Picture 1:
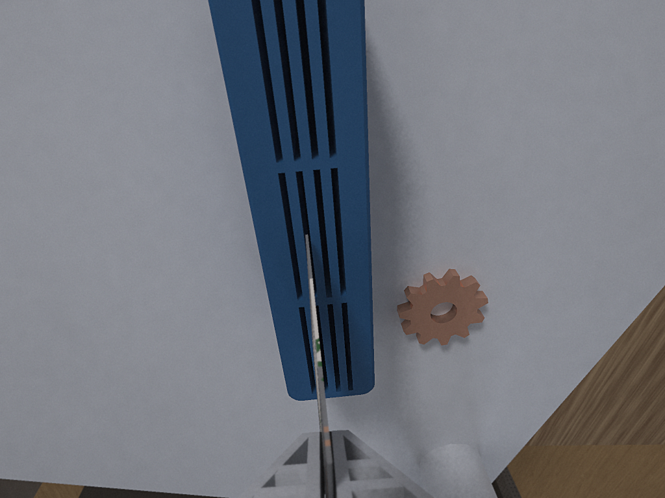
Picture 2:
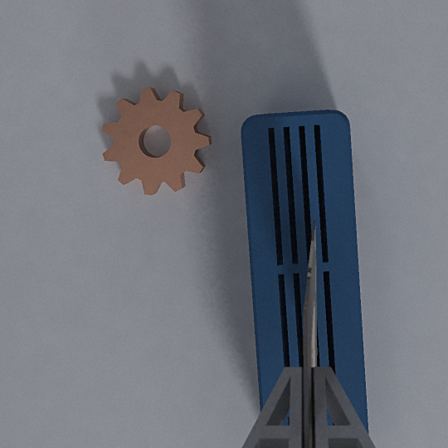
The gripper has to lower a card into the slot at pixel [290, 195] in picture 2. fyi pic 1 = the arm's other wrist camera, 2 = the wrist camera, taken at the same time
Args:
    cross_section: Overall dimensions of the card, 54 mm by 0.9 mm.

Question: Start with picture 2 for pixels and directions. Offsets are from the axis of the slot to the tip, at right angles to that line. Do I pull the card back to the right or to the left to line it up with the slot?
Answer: left

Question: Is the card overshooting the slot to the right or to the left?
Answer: right

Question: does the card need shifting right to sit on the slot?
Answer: no

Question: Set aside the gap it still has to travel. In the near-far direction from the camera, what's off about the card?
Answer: It's too far from the camera.

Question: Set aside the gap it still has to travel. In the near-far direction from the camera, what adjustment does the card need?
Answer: Move it nearer the camera.

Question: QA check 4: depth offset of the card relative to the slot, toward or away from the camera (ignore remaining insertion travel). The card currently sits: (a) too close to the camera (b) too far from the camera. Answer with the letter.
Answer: b

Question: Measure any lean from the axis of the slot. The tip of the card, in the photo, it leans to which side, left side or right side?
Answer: right

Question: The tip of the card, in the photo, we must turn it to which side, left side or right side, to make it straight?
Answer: left

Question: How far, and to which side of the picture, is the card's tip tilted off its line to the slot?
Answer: 2° to the right

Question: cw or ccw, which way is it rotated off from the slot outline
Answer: cw

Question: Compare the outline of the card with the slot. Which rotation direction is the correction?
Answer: Counterclockwise

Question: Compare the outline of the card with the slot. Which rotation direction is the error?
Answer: Clockwise
